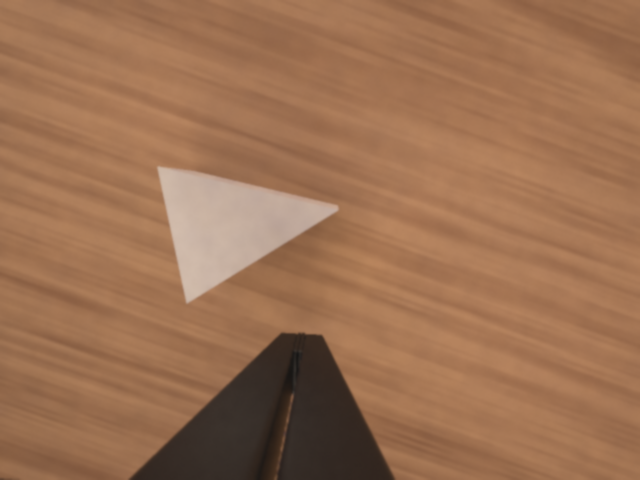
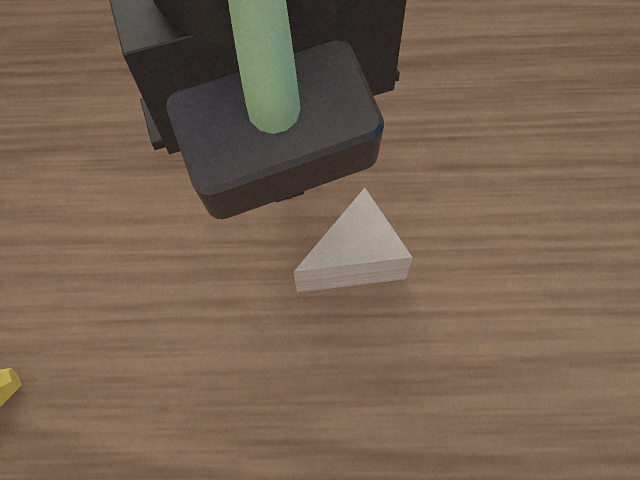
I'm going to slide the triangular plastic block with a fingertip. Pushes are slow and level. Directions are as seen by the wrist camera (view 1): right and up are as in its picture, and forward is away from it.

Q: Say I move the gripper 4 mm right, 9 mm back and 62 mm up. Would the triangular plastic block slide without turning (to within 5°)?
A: No.
